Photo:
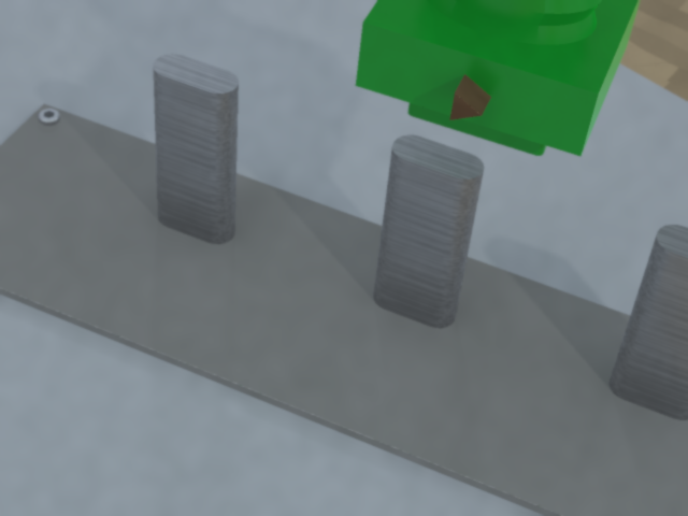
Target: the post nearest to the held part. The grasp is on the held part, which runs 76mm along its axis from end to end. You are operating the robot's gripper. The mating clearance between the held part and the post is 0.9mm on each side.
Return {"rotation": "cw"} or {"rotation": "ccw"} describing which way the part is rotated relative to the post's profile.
{"rotation": "ccw"}
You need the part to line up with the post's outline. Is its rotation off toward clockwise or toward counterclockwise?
It's off toward counterclockwise.
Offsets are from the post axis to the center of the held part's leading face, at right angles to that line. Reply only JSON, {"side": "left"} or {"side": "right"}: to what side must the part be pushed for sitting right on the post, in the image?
{"side": "left"}
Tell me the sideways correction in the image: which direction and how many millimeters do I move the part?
Left, 9 mm
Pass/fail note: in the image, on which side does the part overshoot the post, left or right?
Right
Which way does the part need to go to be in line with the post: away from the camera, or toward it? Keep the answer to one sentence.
It needs to go away from the camera.
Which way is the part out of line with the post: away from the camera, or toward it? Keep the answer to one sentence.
It is out of line toward the camera.
